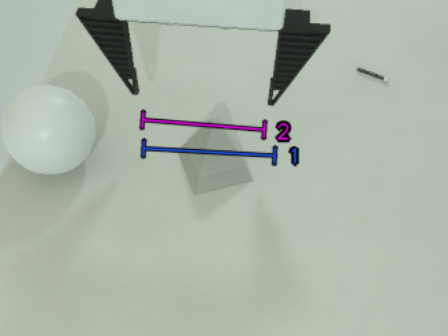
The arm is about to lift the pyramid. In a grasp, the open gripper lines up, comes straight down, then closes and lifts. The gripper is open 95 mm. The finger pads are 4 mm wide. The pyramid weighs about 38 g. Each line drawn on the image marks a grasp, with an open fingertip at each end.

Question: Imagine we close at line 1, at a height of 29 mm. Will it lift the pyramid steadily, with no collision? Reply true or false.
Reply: false
